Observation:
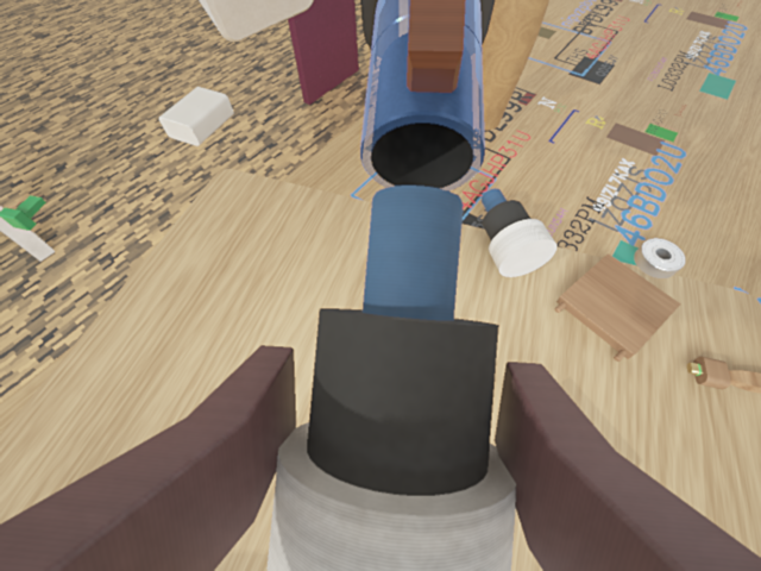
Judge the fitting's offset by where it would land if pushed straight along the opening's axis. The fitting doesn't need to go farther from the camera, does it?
No, it doesn't.
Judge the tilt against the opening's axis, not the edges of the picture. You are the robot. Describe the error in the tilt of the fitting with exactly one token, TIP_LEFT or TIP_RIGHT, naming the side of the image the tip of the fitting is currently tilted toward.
TIP_RIGHT
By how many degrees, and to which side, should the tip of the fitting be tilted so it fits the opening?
2.4° to the left
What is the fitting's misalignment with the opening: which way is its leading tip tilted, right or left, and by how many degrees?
Right, 2.4 degrees
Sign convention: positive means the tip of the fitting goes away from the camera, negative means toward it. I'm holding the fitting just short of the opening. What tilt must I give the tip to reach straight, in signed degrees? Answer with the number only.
18.6
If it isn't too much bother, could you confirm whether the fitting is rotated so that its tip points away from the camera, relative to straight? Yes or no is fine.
No
